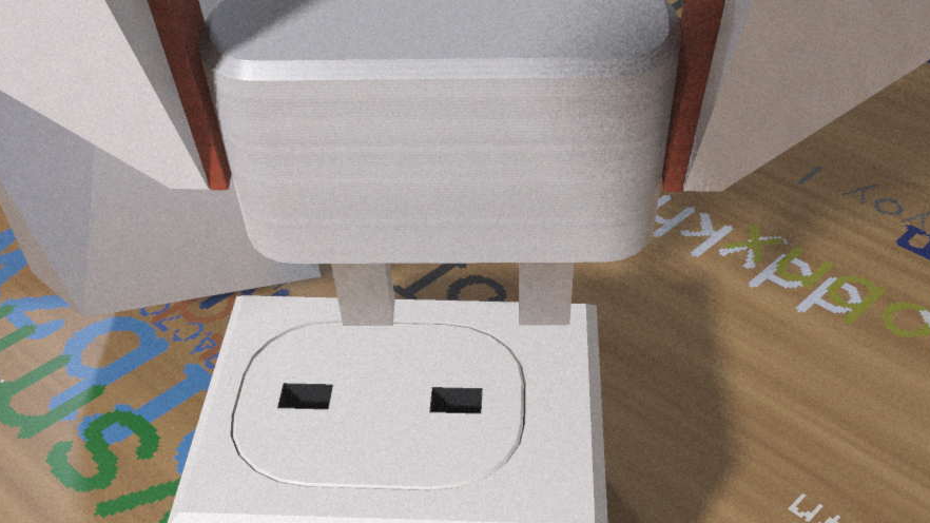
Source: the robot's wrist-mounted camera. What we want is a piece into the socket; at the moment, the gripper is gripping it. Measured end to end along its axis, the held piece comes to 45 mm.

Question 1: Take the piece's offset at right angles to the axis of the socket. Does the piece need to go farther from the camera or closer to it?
Farther from the camera, by 9.3 mm.
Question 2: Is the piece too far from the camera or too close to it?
Too close to the camera, by 9.3 mm.
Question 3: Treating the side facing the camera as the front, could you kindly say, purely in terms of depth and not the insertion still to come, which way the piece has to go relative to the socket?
Toward the back
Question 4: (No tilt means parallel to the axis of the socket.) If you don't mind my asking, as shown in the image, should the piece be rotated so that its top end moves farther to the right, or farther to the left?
Its top end should move 2° farther to the right.
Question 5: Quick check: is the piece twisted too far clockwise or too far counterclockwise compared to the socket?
counterclockwise
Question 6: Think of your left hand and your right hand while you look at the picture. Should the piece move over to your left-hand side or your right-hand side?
It should move over to the left-hand side.
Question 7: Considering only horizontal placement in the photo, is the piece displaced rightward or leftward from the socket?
It's displaced rightward.
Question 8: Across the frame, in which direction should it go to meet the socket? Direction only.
left
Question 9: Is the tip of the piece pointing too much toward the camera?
No
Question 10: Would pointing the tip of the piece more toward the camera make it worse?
No
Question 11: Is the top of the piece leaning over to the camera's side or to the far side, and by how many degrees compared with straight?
To the camera's side, 10 degrees.
